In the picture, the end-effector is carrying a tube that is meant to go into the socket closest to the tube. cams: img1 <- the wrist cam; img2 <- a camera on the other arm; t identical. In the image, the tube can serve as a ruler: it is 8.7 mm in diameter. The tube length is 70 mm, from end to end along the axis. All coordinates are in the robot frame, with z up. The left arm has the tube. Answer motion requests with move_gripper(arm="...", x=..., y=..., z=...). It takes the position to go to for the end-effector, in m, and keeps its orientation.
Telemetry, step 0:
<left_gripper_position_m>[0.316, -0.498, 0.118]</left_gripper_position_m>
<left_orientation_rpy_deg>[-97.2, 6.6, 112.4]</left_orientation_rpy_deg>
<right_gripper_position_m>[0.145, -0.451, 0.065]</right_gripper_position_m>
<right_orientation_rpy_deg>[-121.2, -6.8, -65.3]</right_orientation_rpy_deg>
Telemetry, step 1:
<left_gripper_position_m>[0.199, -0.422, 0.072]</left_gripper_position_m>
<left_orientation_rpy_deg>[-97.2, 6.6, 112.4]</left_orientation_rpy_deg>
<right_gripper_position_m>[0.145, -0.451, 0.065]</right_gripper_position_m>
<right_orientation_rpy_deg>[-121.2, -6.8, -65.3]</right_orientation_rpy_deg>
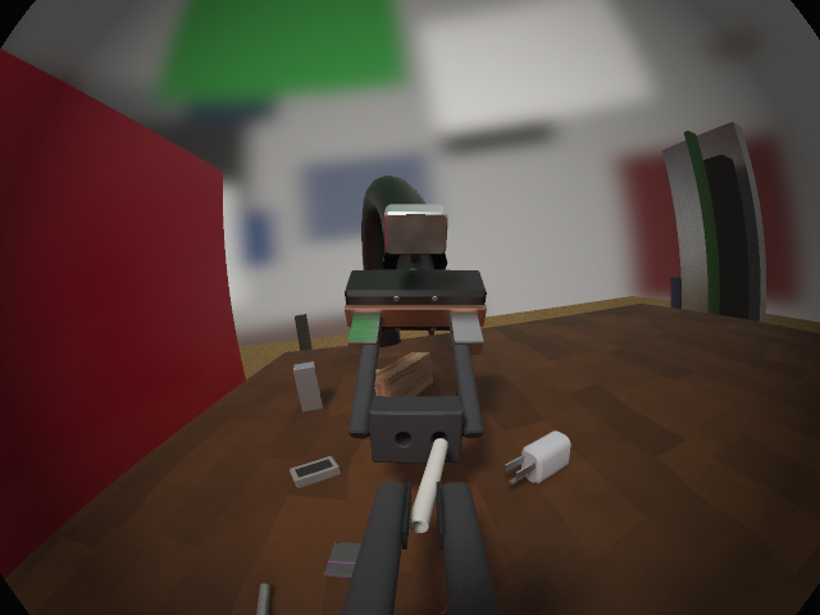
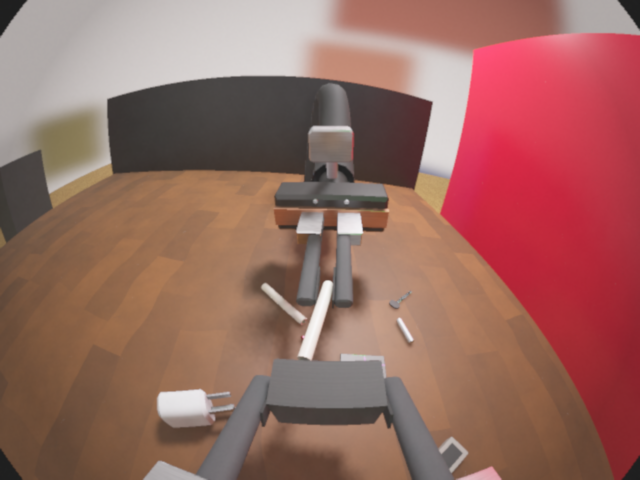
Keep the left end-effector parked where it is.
move_gripper(arm="left", x=0.199, y=-0.422, z=0.072)
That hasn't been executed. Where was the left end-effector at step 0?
[0.316, -0.498, 0.118]
